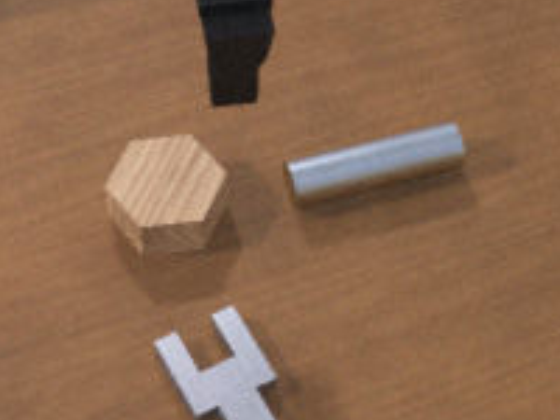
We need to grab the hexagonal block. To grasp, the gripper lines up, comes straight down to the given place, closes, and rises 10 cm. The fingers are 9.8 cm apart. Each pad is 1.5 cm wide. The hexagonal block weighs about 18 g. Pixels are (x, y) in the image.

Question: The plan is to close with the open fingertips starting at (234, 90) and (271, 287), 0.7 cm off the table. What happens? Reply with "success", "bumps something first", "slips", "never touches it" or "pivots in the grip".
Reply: never touches it
